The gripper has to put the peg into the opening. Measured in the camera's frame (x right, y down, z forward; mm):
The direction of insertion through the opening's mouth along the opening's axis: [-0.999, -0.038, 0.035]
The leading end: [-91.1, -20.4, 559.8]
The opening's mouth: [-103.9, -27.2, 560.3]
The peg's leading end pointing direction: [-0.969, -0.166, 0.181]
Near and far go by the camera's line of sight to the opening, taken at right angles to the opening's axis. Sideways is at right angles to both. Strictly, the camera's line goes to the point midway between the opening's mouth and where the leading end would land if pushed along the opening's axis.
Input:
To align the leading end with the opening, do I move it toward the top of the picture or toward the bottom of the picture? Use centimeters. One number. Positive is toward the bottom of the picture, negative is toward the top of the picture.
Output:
-0.63

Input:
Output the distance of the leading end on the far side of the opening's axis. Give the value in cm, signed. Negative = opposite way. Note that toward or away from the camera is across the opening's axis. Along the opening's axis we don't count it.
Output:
-0.03

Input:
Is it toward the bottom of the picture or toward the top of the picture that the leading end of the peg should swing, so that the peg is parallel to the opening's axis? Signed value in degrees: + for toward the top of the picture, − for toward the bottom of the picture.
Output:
-7

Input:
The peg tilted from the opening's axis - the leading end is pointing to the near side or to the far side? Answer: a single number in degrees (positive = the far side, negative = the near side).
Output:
9
